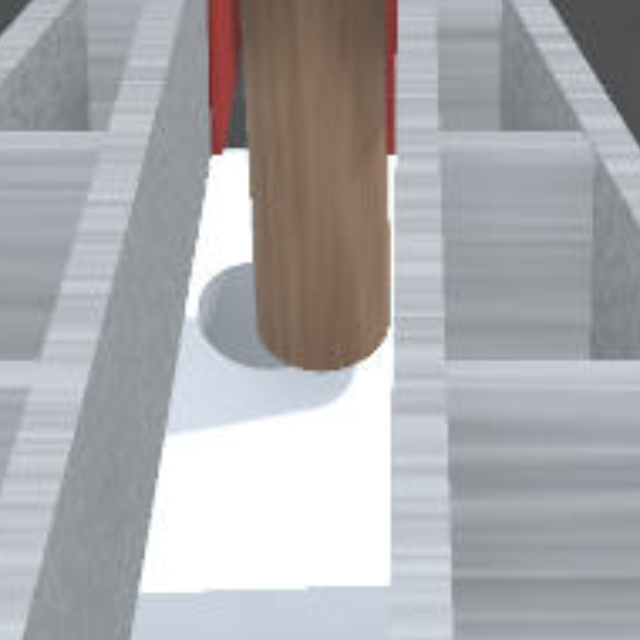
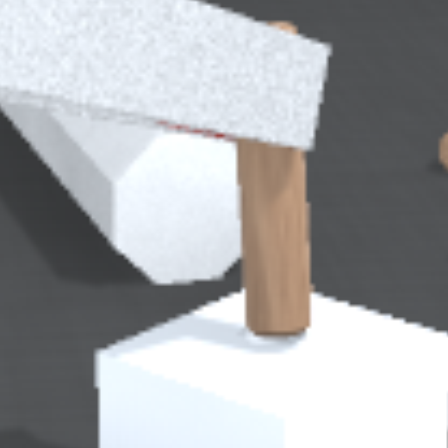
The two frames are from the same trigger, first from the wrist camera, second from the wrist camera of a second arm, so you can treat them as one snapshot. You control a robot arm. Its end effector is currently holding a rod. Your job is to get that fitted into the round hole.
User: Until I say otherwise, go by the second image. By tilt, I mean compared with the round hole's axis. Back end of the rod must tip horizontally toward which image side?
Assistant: Right
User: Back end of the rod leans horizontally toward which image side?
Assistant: Left
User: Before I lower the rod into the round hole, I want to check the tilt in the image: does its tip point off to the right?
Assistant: Yes
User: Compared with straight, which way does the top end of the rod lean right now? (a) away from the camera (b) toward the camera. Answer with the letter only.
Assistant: a
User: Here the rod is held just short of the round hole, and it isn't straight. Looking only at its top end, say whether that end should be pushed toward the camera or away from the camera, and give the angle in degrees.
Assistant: Toward the camera, 9.4°
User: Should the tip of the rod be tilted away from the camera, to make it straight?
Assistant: Yes
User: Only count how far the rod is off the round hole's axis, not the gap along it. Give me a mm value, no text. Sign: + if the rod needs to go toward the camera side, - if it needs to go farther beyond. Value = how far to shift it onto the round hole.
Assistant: -4.8
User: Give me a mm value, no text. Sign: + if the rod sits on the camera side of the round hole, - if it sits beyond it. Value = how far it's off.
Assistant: 4.8
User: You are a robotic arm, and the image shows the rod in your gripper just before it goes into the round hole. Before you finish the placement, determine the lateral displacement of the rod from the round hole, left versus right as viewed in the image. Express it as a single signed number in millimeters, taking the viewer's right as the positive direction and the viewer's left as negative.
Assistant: +1.0 mm
